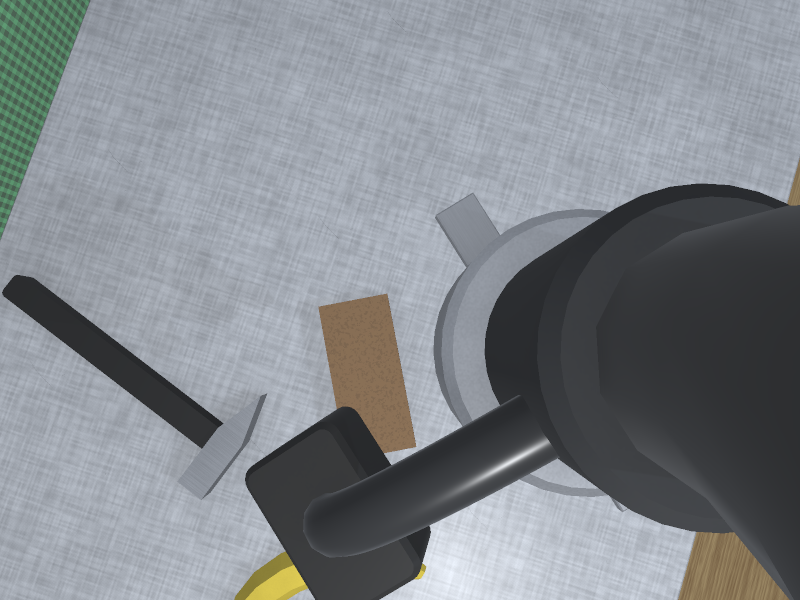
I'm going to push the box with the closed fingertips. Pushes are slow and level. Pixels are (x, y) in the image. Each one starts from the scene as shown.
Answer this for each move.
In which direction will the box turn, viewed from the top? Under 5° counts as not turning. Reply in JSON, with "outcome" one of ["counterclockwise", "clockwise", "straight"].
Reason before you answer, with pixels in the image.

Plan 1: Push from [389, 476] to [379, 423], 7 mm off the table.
Center of mass: [367, 375]
Looking along the push, its line passes 2 mm right of the center of mass.
That leaves almost no lever to turn it.
Answer: {"outcome": "straight"}

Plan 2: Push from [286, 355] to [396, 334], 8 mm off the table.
Center of mass: [367, 375]
Looking along the push, its line passes 27 mm left of the center of mass.
Pushing on the left turns it clockwise.
Answer: {"outcome": "clockwise"}

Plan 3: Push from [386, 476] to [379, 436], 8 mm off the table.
Center of mass: [367, 375]
The line of the push goes through the center of mass.
That leaves almost no lever to turn it.
Answer: {"outcome": "straight"}
